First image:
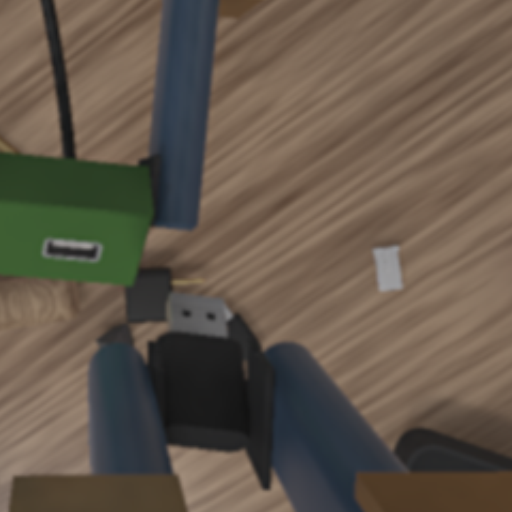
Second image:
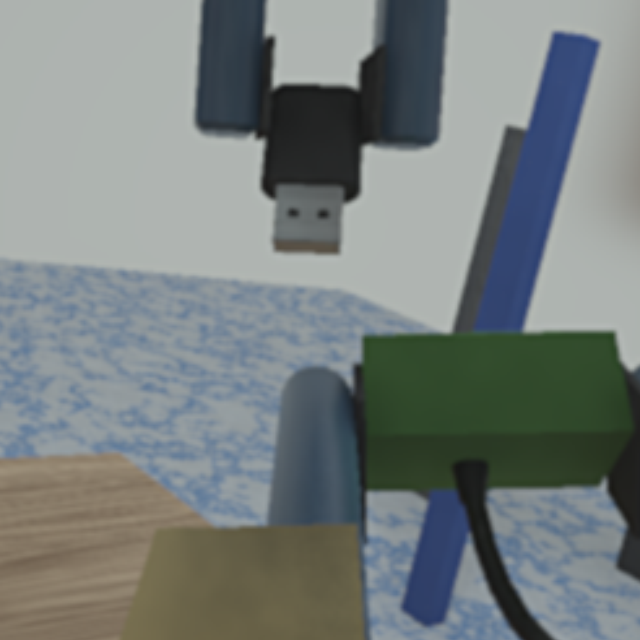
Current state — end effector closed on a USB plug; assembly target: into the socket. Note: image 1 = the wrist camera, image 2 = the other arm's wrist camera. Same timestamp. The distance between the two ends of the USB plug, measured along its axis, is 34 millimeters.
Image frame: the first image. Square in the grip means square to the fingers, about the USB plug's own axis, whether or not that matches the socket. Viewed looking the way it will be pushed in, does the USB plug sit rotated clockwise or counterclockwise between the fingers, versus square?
clockwise

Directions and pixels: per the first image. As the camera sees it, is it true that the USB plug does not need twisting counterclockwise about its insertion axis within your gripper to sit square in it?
No

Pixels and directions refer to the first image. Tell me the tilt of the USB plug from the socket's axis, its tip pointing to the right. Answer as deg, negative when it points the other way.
3

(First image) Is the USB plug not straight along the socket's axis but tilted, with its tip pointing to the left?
no

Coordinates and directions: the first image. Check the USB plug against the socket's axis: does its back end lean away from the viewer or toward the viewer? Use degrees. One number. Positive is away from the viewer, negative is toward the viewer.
-1

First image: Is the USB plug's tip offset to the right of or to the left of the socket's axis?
right

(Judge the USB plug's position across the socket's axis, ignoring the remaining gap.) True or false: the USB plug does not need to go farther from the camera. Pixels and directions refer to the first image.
False

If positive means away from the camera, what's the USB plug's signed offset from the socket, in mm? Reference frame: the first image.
-1.8 mm
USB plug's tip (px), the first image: (195, 301)
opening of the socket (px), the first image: (72, 250)
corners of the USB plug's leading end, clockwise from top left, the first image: (170, 291), (224, 298), (219, 311), (166, 304)
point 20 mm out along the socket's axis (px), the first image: (72, 315)
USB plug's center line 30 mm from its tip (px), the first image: (202, 419)
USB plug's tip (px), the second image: (306, 247)
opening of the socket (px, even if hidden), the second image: (460, 367)
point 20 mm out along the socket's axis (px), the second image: (451, 267)
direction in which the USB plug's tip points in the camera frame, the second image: [-0.04, 0.83, -0.55]
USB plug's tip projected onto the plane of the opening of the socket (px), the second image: (307, 349)
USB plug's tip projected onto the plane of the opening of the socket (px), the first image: (186, 236)

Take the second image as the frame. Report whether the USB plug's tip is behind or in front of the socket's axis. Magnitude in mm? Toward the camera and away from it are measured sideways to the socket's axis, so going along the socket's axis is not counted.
in front, 9.6 mm

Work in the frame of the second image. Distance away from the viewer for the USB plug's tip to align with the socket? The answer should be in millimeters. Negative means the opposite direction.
9.6
